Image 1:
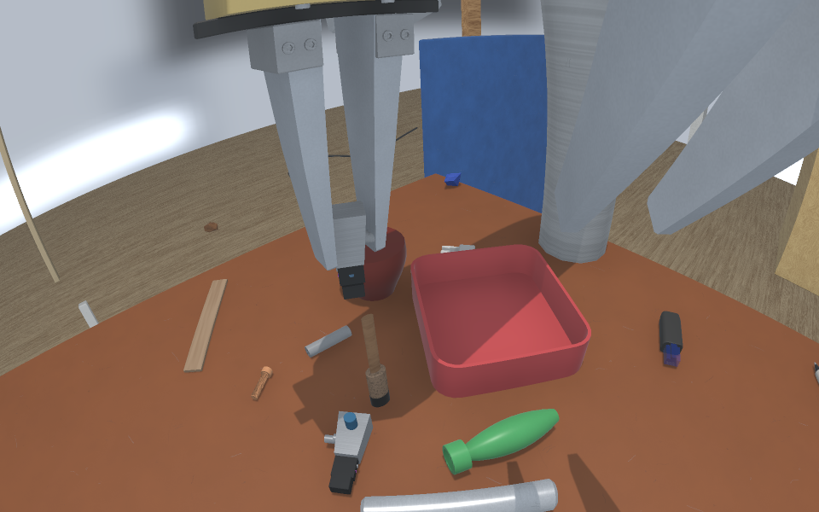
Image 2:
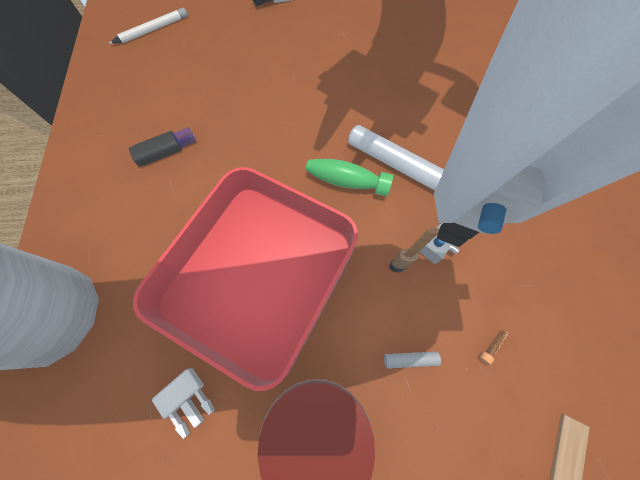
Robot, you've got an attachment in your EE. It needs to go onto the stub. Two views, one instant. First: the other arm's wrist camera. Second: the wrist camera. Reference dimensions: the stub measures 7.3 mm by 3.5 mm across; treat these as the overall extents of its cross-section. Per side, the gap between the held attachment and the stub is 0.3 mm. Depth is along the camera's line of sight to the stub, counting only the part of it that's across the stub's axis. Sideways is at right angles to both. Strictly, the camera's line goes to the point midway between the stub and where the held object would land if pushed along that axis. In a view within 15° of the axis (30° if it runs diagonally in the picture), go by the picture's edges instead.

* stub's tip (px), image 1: (367, 317)
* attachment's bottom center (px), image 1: (353, 293)
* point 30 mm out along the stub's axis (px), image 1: (360, 271)
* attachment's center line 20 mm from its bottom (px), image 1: (349, 262)
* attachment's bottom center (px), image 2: (449, 236)
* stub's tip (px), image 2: (434, 230)
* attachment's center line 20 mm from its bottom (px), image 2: (469, 218)
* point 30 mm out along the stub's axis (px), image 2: (460, 204)
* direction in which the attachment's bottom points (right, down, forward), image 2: [0.00, 0.37, 0.93]
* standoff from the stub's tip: 12 mm
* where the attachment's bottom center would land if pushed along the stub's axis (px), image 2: (439, 244)
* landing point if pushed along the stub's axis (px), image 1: (356, 310)

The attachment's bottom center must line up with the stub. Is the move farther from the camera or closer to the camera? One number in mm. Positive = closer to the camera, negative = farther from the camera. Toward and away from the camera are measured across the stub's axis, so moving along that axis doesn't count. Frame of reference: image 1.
+6

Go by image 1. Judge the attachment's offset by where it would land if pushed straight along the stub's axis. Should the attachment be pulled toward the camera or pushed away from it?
pulled

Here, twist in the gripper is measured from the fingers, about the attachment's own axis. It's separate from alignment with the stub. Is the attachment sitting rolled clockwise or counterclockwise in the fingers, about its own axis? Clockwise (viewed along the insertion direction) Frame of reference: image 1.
clockwise

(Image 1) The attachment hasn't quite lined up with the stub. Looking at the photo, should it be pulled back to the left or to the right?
It should be pulled back to the right.

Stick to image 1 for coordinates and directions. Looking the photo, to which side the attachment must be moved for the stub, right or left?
Right

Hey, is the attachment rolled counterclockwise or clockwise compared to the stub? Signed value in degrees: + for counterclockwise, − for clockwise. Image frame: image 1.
-24

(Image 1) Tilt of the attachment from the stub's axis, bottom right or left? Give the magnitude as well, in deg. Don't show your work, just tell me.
1° left

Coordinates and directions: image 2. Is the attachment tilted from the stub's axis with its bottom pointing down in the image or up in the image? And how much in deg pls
2° down

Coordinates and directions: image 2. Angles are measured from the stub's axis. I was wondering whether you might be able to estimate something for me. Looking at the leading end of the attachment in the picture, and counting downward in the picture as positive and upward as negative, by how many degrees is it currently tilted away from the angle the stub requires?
+2°
